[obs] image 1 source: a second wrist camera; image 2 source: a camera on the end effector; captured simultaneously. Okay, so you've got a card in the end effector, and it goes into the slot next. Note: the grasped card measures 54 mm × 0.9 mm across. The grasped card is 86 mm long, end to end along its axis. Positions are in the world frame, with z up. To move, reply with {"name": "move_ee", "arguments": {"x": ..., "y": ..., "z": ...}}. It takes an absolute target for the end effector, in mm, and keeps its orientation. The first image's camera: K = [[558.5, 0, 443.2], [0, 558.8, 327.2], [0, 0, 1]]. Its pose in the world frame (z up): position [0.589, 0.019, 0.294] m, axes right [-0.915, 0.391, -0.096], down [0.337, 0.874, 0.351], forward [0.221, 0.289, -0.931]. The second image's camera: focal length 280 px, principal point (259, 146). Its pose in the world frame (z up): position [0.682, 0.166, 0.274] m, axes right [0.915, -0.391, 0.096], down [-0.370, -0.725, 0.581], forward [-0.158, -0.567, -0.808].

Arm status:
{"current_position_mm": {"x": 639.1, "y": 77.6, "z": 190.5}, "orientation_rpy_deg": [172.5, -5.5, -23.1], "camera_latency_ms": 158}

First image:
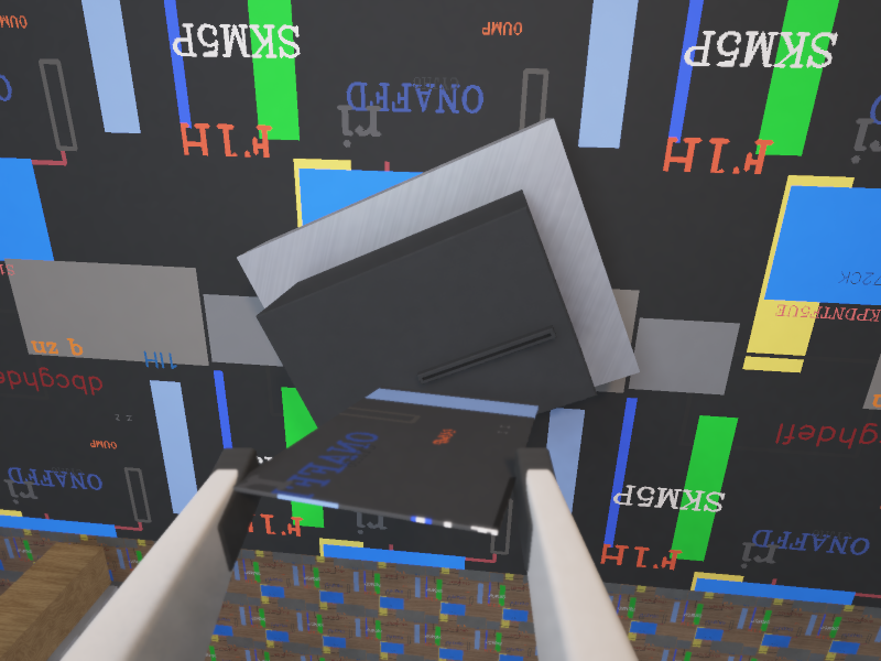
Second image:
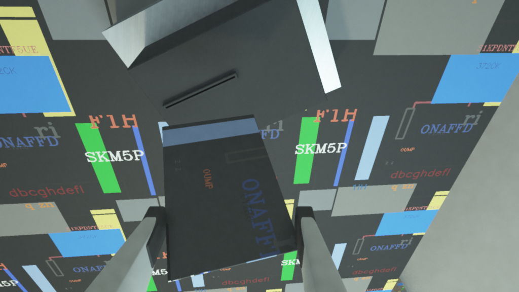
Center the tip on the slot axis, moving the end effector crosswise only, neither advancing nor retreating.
{"name": "move_ee", "arguments": {"x": 632.2, "y": 82.2, "z": 190.5}}
